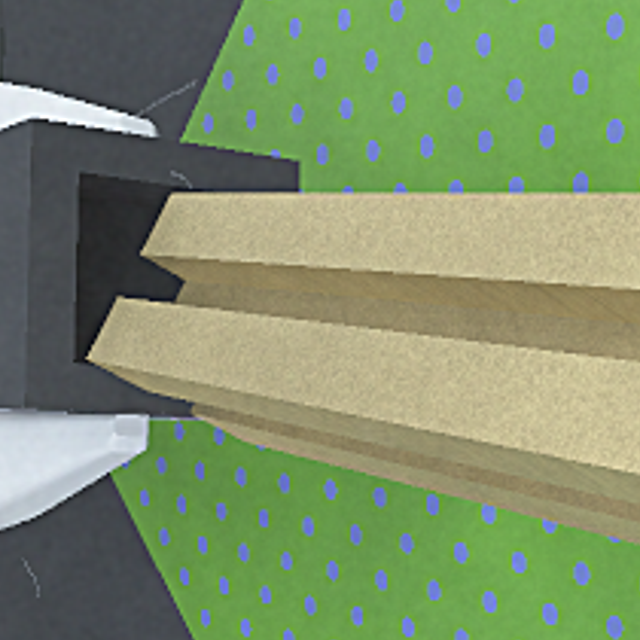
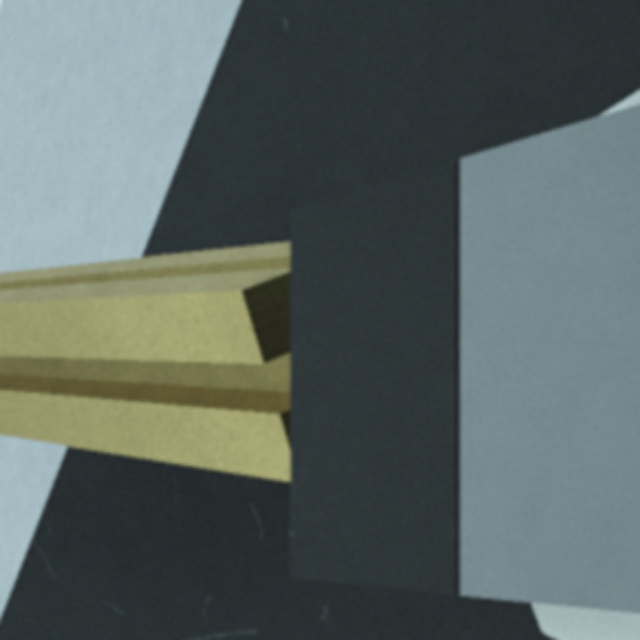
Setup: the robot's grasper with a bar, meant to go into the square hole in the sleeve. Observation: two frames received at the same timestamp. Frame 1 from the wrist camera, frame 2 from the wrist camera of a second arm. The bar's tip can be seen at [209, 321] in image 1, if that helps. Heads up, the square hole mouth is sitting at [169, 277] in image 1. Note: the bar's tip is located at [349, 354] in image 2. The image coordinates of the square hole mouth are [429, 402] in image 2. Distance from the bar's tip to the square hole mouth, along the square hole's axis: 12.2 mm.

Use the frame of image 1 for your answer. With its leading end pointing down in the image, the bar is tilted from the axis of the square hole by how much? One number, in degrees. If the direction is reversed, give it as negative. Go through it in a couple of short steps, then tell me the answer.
Leading end at [209, 321]
50 mm back along its center line: [441, 353]
If it were straight, that would be at [442, 299]
The difference has a component of 53.1 px down in the image
At about 11.53 px/mm, that's 53.1 / 11.53 = 4.6 mm
Its rear end leans asin(4.6 / 50) = 5° that way, so its leading end points up in the image
Answer: -5
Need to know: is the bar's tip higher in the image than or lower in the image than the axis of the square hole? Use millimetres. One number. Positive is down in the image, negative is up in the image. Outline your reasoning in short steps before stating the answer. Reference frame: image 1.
Leading end at [209, 321], square hole at [169, 277]
Gap along the axis ≈ 12.2 mm
Pushed straight in, it lands at [166, 325]
Its miss has a component of 46.7 px down in the image
Scale that way ≈ 8.81 px/mm
Offset = 46.7 / 8.81 = 5.3 mm
Answer: +5.3
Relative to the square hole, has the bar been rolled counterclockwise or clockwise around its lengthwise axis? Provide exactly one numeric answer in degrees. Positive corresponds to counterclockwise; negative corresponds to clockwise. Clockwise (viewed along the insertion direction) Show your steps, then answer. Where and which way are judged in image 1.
Across its leading end, its midline runs from [168, 402] to [250, 241]
Matched to the square hole, that would run from [203, 411] to [216, 229]
So it's rolled about 24° clockwise
Answer: -24
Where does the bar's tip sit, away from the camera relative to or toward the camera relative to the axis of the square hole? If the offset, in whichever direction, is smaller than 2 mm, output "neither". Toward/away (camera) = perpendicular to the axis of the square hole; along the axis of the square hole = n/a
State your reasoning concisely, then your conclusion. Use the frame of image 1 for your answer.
Image 1: leading end at [209, 321], square hole at [169, 277]
Image 2: leading end at [349, 354], square hole at [429, 402]
Let g be the gap along the axis, d the offset away from image 1's camera, and s the offset downward in image 1
s ≈ 5.3 mm
In image 1 it looks 3.2 mm out along the axis: 0.38 g + 0.93 d - 0.03 s = 3.2
In image 2 it looks 7.7 mm out along the axis: 0.66 g - 0.71 d - 0.23 s = 7.7
Solving: g = 12.1 mm, d = -1.3 mm
Answer: neither
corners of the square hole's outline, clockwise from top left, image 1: [78, 171], [259, 198], [253, 376], [73, 363]
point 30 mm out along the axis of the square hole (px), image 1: [284, 260]
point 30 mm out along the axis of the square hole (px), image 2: [254, 416]
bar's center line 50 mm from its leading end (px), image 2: [122, 350]
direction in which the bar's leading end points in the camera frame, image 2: [0.63, 0.09, -0.77]
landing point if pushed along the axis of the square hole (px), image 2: [428, 343]
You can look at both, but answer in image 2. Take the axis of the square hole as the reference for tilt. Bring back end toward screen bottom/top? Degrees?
Toward screen bottom, 5°
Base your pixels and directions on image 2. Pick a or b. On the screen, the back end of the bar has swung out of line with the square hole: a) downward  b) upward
b
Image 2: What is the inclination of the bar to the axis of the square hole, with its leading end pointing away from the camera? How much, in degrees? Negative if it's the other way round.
-1
